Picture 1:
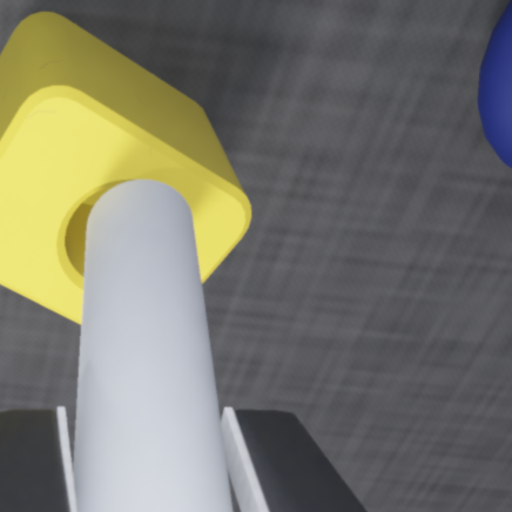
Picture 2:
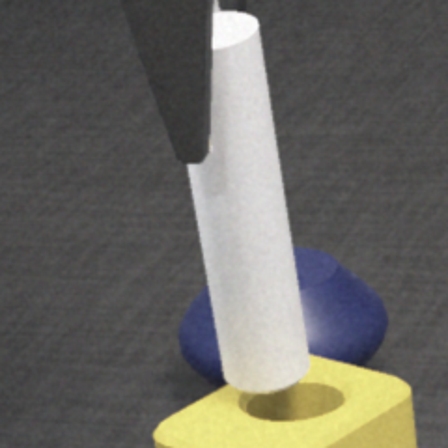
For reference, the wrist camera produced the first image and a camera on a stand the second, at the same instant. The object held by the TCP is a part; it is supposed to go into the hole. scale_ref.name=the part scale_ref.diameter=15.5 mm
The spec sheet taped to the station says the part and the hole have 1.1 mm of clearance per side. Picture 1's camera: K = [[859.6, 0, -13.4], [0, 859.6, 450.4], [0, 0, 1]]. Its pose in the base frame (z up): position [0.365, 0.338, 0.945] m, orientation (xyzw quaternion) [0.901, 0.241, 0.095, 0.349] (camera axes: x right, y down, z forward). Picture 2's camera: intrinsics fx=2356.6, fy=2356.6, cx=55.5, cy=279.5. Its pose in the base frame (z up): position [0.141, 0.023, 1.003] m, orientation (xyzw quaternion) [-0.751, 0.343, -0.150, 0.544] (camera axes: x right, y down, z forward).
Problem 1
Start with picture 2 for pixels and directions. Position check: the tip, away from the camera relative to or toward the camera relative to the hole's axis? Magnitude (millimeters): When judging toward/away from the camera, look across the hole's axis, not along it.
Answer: 2.7 mm away
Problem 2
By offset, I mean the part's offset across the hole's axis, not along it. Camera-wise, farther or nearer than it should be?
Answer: Farther
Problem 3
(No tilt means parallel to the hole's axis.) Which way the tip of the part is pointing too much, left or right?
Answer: It points too much to the right.
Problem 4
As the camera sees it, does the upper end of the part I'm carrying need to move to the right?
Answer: Yes
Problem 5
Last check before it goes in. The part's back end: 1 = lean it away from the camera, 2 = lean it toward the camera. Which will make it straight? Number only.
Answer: 1
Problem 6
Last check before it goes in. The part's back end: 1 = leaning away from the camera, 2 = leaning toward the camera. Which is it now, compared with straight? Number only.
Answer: 2
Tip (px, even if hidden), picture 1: (139, 226)
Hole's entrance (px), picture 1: (122, 242)
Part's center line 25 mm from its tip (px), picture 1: (143, 320)
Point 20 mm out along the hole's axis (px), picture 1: (139, 313)
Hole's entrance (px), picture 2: (294, 396)
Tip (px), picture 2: (267, 373)
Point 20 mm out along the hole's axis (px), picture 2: (281, 294)
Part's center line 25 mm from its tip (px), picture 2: (247, 251)
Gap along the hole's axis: 4.0 mm
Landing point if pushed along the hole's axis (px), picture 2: (270, 393)
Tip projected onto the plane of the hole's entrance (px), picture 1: (135, 213)
